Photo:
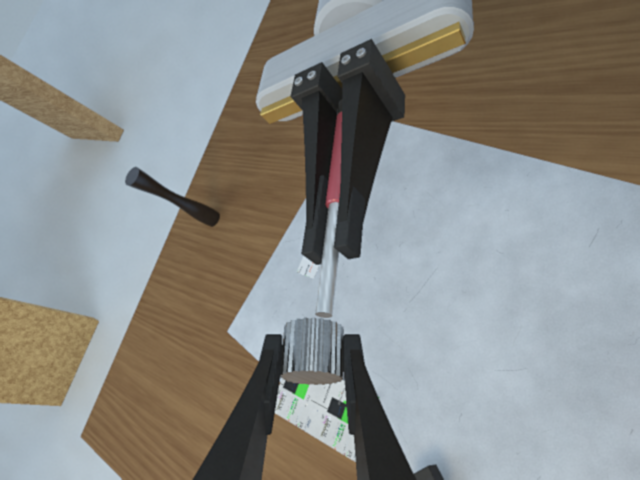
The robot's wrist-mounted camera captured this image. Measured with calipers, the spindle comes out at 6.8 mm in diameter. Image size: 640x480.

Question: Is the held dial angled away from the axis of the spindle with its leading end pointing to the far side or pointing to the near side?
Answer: far side

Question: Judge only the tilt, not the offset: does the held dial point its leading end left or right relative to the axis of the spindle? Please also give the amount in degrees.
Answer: left, 4°

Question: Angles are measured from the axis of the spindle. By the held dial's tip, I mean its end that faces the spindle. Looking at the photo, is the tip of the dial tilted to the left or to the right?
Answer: To the left.

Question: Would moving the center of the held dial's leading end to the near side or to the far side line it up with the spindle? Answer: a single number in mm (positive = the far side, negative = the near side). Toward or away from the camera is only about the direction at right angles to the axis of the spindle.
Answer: -1.5

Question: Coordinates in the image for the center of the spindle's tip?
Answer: [323, 315]

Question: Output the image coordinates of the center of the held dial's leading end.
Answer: [314, 327]

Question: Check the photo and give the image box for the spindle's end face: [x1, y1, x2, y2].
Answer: [315, 312, 332, 317]

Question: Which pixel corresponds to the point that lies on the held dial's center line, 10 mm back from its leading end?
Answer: [312, 353]

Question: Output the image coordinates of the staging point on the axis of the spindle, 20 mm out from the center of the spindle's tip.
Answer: [317, 367]

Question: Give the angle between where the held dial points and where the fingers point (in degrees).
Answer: 43°

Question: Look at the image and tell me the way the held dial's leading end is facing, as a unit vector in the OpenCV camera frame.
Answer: [0.04, -0.87, 0.50]

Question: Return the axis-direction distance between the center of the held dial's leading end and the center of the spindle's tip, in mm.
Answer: 5.1 mm

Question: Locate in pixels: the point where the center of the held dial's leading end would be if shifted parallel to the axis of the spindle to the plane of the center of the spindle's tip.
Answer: [315, 315]
